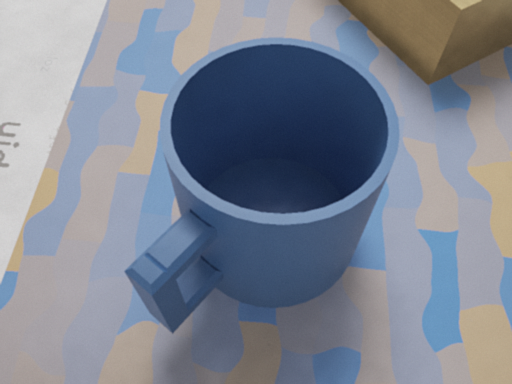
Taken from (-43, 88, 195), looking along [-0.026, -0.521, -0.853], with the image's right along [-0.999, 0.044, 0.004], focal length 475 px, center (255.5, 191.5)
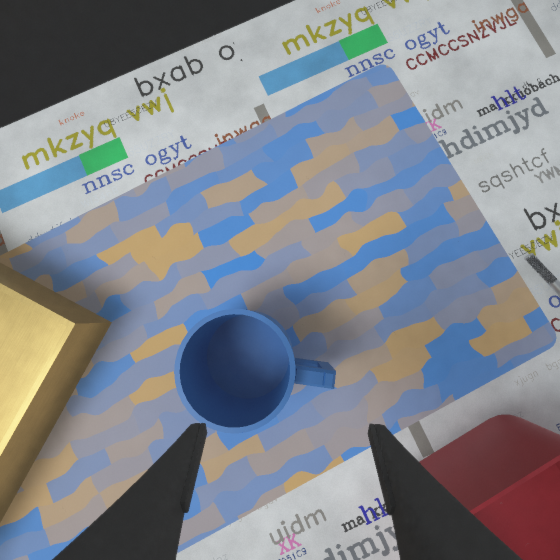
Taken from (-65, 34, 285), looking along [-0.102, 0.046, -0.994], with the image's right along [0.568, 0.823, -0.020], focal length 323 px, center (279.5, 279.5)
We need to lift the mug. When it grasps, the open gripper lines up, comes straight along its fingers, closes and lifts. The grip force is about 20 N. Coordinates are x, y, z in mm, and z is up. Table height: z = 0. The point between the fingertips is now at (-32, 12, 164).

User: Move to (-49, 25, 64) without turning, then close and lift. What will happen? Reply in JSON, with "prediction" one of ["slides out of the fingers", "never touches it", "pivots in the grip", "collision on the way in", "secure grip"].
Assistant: {"prediction": "secure grip"}
